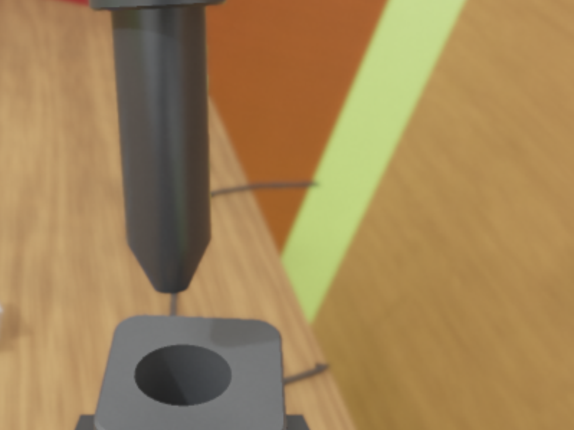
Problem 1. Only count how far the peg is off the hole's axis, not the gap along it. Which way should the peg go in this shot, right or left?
It should go right.

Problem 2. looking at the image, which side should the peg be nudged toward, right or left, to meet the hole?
right

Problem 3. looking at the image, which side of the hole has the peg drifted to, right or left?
left

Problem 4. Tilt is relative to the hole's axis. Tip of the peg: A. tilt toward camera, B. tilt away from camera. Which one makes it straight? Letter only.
B

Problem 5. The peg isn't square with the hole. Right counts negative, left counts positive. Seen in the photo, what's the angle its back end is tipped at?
2°

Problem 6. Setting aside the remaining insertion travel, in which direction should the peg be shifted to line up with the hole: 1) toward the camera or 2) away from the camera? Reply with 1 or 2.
1

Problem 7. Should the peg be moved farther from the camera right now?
No

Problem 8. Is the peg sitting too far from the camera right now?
Yes
